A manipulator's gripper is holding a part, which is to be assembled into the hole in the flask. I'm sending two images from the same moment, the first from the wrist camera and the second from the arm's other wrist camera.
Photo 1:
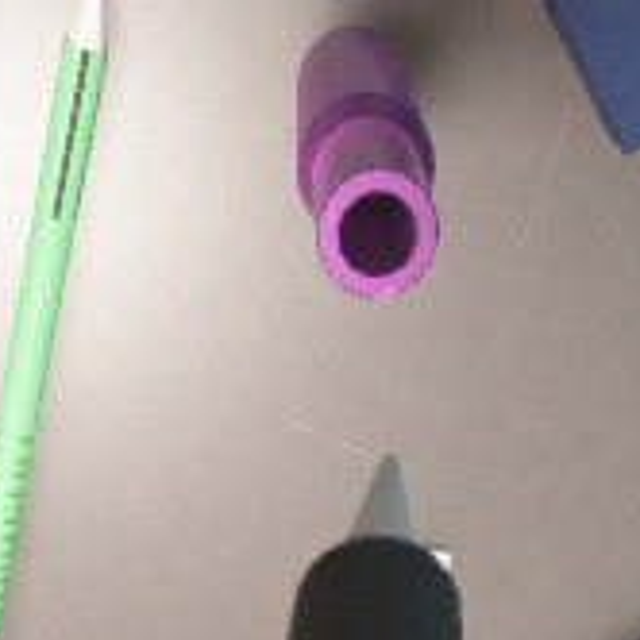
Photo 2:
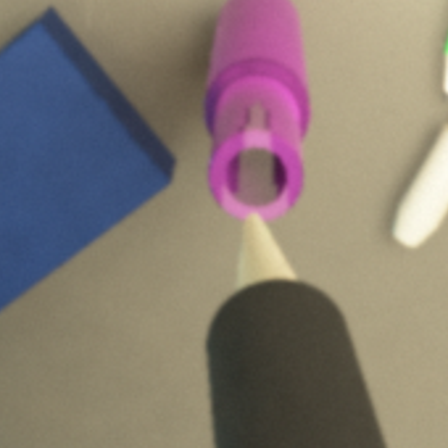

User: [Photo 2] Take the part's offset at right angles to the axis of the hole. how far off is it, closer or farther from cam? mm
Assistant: closer, 11 mm
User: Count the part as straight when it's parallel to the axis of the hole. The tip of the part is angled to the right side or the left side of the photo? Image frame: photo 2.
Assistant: It is angled to the left side.
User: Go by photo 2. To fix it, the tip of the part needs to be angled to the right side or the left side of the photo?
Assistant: It needs to be angled to the right side.
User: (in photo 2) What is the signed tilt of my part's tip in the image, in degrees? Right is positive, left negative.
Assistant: -4°
